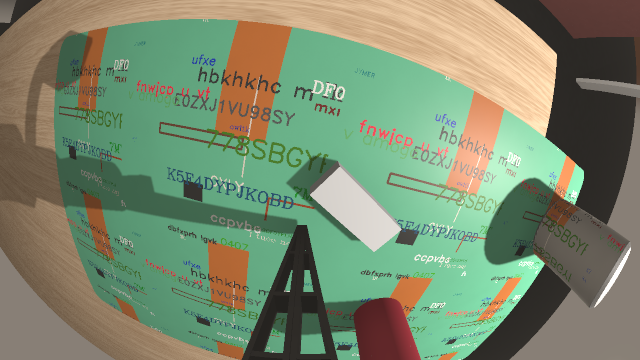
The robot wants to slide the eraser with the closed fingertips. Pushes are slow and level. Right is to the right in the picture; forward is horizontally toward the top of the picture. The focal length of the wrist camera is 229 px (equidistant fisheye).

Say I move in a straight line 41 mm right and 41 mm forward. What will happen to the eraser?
It slides, and turns clockwise by about 55° (seen from above).
